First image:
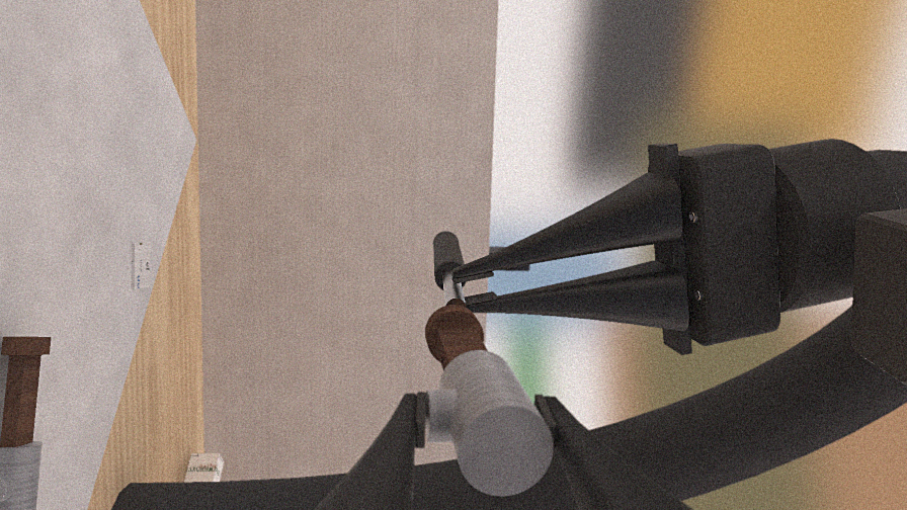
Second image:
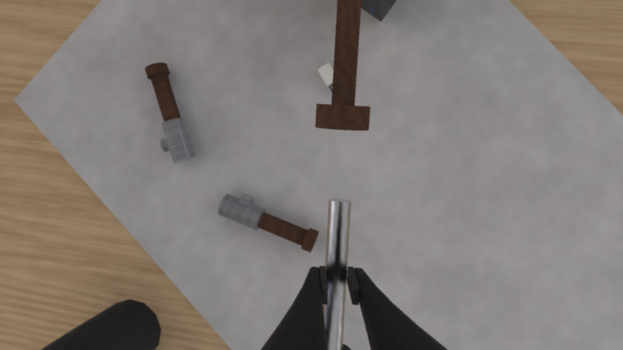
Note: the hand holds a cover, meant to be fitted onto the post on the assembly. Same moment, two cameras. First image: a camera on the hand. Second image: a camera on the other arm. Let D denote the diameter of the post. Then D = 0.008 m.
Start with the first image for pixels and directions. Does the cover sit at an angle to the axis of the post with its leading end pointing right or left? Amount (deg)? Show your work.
Leading end at (452, 331)
50 mm back along its center line: (477, 387)
If it were straight, that would be at (459, 389)
The difference has a component of 18.2 px right
At about 3.78 px/mm, that's 18.2 / 3.78 = 4.8 mm
Its back end leans asin(4.8 / 50) = 6° that way, so its leading end points left
=> Left, 6°

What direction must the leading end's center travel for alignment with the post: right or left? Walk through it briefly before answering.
Leading end at (452, 331), post at (455, 308)
Gap along the axis ≈ 25.5 mm
Pushed straight on, it lands at (449, 310)
Its miss has a component of 6.2 px left
Scale that way ≈ 2.6 px/mm
Offset = 6.2 / 2.6 = 2.4 mm
=> Right

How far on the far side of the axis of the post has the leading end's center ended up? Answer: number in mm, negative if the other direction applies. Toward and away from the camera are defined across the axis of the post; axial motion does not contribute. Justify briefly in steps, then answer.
The first image: leading end at (452, 331), post at (455, 308)
The second image: leading end at (341, 128), post at (340, 200)
Let g be the gap along the axis, d the offset away from the first image's camera, and s the offset to the right in the first image
s ≈ -2.4 mm
In the first image it looks 7.6 mm out along the axis: 0.27 g + 0.96 d + 0.02 s = 7.6
In the second image it looks 25.6 mm out along the axis: 0.99 g - 0.01 d - 0.12 s = 25.6
Solving: g = 25.6 mm, d = 0.8 mm
=> 0.8

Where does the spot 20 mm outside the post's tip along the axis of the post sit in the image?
(458, 323)

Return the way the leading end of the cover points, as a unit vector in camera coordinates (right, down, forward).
[-0.13, -0.18, 0.98]

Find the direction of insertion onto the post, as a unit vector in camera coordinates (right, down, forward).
[-0.04, -0.19, 0.98]

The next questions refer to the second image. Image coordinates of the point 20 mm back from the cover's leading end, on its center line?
(345, 71)

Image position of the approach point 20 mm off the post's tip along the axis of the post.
(343, 144)

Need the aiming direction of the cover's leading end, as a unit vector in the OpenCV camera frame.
[-0.05, 0.99, 0.16]

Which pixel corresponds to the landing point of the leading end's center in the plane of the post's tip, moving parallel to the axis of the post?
(337, 199)

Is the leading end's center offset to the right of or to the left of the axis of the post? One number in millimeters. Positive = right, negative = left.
-0.9

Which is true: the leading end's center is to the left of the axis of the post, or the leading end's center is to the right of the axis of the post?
Left
